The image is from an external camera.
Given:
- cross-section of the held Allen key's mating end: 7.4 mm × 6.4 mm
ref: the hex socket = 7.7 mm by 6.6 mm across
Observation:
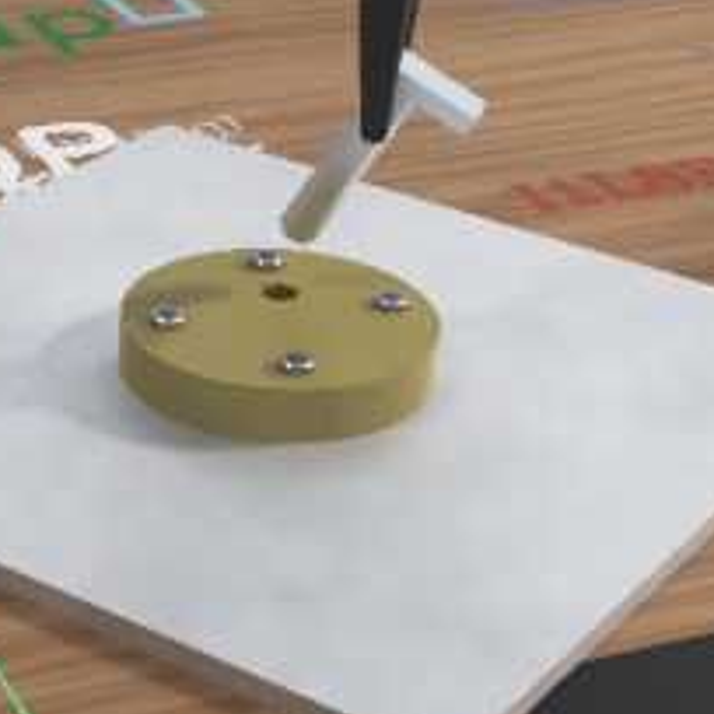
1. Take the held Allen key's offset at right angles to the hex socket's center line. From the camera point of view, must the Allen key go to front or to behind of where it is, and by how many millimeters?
To front, 3.0 mm

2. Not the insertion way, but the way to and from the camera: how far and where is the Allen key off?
3.0 mm too far from the camera

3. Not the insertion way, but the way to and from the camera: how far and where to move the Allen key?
3.0 mm closer to the camera

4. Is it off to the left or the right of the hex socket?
right

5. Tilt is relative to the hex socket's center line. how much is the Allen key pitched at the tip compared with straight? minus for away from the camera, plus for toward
-15°

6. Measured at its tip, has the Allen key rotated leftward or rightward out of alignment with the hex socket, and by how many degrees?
Leftward, 26°

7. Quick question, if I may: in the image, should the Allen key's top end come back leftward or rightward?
It should come back 26° leftward.

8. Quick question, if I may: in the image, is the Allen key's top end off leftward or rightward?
It is off 26° rightward.
